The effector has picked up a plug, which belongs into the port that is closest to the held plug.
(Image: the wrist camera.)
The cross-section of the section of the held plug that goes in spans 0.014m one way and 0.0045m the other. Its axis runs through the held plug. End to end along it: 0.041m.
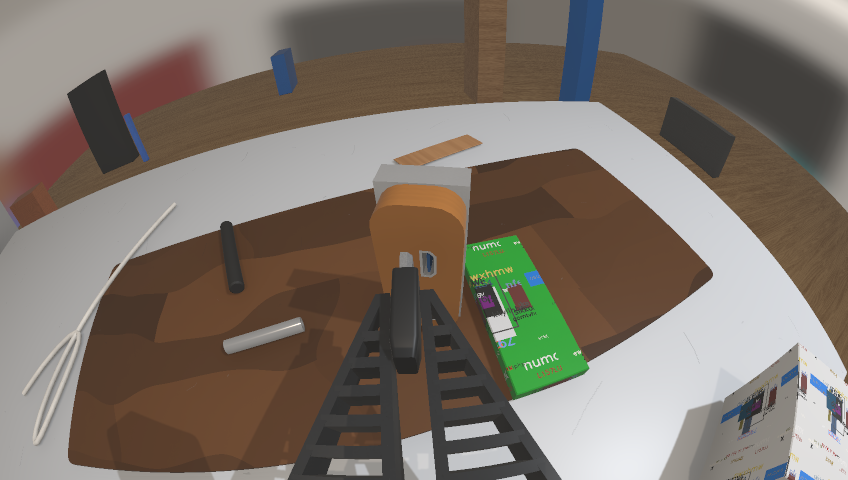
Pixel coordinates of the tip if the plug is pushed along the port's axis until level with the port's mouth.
[412, 245]
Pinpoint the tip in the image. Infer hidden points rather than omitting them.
[407, 263]
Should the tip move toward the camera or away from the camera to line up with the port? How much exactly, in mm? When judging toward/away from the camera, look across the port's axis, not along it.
away, 9.7 mm
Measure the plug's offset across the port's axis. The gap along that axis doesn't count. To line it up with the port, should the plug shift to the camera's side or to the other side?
the other side
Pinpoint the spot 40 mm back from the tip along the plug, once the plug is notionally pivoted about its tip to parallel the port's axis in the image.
[382, 359]
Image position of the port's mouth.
[428, 264]
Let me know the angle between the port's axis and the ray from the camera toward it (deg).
49°
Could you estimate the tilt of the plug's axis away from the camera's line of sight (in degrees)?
51°
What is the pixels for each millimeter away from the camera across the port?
1.5
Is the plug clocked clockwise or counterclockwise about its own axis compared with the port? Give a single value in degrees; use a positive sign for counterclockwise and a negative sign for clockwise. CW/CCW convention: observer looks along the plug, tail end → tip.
0
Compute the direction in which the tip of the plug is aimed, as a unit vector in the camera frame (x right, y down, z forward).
[-0.01, -0.73, 0.69]
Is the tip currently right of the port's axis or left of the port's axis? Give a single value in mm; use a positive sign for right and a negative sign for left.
-8.2
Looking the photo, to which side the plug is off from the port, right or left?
Left
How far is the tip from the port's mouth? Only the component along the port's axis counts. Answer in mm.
10.0 mm
